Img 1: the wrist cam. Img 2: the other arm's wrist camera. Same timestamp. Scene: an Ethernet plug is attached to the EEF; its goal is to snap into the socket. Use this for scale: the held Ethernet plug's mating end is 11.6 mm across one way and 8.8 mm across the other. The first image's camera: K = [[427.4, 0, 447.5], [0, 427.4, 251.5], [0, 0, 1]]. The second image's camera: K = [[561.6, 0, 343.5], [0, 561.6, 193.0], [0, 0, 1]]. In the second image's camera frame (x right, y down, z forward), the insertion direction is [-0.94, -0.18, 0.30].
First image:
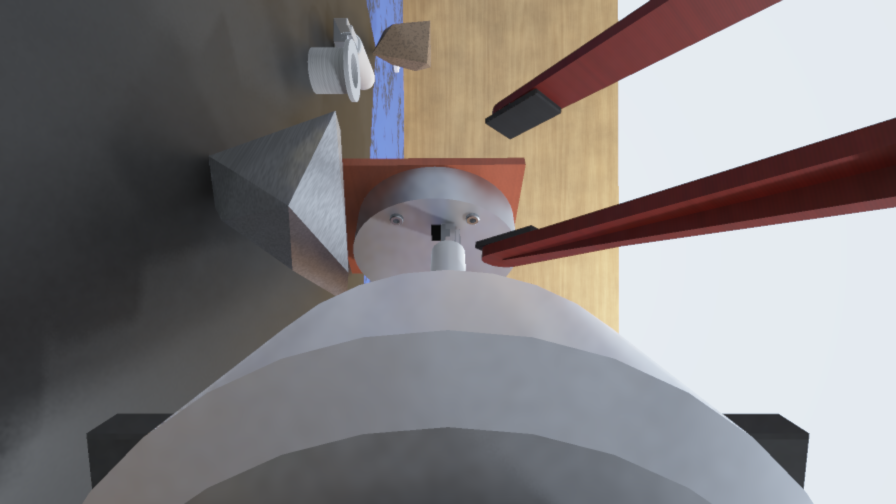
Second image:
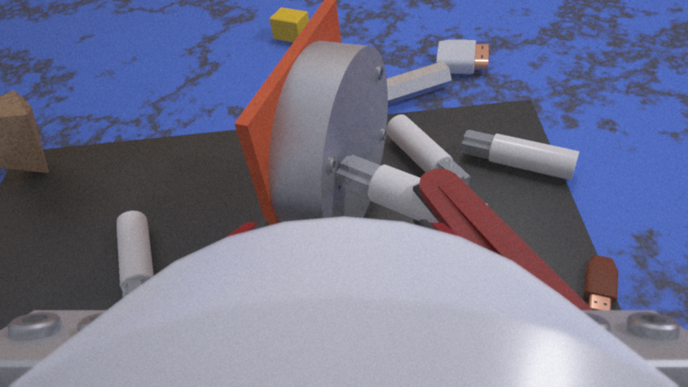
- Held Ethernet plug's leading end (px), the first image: (448, 233)
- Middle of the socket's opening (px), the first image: (438, 232)
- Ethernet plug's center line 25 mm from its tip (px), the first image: (448, 267)
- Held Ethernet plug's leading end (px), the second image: (344, 169)
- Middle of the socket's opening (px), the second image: (343, 174)
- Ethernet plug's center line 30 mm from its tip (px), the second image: (412, 196)
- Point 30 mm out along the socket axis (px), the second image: (416, 188)
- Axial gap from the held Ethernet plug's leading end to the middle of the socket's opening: 0.002 m
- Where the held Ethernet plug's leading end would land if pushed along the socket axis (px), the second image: (341, 168)
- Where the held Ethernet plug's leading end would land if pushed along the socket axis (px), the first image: (447, 231)
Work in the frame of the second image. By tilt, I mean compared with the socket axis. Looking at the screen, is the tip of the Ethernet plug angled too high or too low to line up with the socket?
Too high
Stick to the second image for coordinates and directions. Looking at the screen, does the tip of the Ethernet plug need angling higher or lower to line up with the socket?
Lower
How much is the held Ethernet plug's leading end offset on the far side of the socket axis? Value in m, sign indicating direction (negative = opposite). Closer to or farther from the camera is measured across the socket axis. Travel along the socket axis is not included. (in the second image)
-0.004
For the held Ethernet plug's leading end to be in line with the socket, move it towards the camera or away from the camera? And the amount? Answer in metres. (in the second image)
Away, 0.004 m
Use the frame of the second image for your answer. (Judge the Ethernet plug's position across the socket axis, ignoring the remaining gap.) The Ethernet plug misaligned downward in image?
No
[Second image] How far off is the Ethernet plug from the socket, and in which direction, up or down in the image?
2 mm up
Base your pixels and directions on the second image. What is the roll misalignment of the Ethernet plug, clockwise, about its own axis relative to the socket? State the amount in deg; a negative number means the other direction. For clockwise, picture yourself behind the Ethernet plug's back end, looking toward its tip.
2
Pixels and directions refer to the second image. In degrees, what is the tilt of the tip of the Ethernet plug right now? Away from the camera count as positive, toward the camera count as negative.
+9°
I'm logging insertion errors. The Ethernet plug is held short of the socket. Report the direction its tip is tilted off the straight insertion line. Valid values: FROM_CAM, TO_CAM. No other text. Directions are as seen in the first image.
FROM_CAM
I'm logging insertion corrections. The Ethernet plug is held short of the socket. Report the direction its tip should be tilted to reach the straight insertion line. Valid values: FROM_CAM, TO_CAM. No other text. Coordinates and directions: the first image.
TO_CAM
